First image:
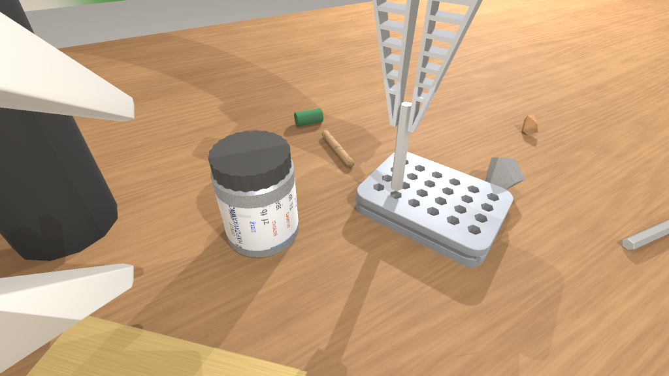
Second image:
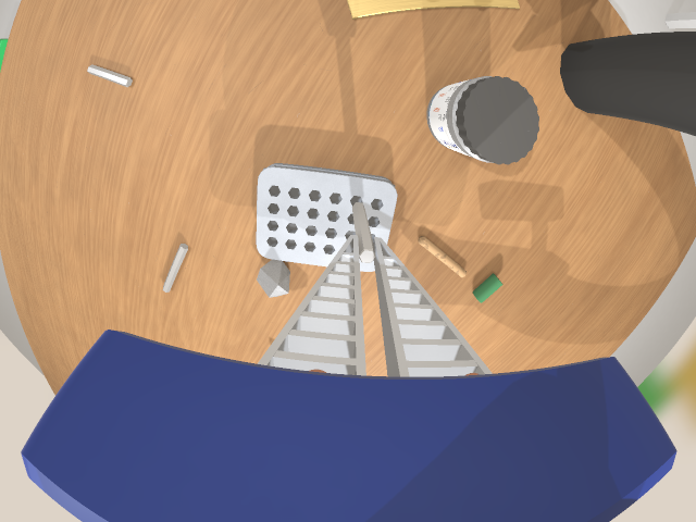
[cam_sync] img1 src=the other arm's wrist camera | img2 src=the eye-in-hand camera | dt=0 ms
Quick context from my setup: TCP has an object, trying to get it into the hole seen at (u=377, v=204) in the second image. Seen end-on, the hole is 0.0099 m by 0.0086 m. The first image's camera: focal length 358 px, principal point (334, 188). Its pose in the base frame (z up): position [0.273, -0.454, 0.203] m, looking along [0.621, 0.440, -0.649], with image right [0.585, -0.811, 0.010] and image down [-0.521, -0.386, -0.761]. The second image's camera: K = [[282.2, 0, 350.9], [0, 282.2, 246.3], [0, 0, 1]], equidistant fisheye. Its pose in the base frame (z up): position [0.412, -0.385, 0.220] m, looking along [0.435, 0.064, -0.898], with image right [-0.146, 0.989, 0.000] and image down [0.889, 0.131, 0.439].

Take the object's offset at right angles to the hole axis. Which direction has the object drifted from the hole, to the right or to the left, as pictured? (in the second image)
It has drifted to the left.

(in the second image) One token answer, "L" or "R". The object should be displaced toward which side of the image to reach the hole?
R

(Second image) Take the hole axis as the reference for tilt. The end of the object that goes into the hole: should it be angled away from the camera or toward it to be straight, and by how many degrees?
Away from the camera, 4°

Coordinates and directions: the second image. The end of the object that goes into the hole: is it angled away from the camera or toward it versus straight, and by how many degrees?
Toward the camera, 4°

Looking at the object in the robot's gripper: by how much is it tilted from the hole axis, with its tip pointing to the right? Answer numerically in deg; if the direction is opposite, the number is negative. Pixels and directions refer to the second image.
-2

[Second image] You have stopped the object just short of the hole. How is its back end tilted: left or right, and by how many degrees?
Right, 2°
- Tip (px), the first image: (396, 187)
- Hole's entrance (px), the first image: (378, 187)
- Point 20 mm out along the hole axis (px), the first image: (381, 167)
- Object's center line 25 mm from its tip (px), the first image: (399, 160)
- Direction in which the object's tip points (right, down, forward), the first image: [0.00, 0.81, 0.59]
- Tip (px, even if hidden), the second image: (358, 207)
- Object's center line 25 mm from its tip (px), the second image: (361, 221)
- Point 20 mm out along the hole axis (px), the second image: (379, 213)
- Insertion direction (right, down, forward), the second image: [0.00, -0.44, 0.90]
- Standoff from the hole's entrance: 0.0042 m
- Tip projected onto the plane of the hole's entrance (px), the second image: (358, 205)
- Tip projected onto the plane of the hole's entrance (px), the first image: (395, 191)

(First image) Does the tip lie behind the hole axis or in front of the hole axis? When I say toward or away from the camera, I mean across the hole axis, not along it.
In front

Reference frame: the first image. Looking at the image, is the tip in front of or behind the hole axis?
In front

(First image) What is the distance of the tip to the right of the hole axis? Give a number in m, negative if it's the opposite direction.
0.0137
